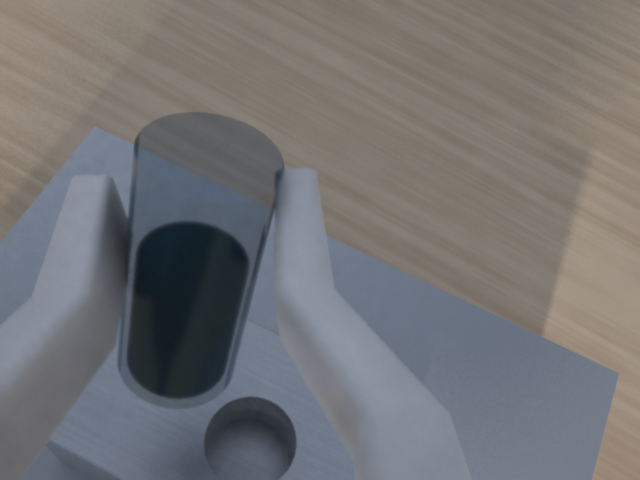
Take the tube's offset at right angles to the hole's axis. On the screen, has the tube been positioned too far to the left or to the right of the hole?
It has been positioned too far to the left.
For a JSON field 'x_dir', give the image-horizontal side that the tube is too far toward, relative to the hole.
left
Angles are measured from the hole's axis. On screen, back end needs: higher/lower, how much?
Lower, 19°
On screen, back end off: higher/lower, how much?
Higher, 19°
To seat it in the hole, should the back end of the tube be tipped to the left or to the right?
left
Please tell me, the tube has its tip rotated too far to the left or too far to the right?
Too far to the left.
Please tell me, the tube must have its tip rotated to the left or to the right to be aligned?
To the right.
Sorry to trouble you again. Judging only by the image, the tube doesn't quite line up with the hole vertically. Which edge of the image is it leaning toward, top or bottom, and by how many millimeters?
Top, 2.8 mm
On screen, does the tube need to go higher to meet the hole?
No
